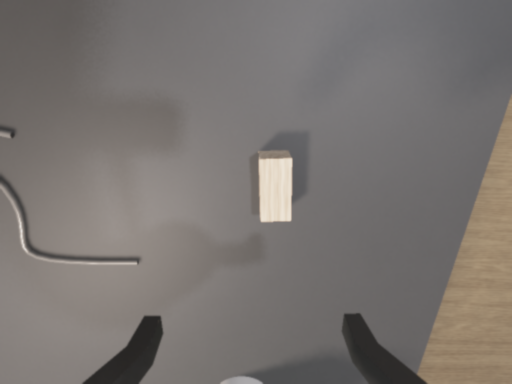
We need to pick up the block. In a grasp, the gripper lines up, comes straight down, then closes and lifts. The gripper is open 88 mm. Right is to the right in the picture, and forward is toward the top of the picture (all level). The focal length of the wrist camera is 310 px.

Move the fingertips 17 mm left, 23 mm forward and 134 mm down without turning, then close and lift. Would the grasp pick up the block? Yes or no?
No

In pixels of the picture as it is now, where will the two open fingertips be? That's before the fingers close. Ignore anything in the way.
[180, 185] and [282, 184]

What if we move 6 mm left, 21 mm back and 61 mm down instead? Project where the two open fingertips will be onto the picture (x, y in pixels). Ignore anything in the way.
[180, 281] and [307, 280]

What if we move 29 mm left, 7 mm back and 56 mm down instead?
[141, 268] and [274, 267]

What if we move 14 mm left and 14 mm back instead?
[136, 346] and [311, 344]

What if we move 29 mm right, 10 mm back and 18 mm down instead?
[224, 312] and [382, 310]
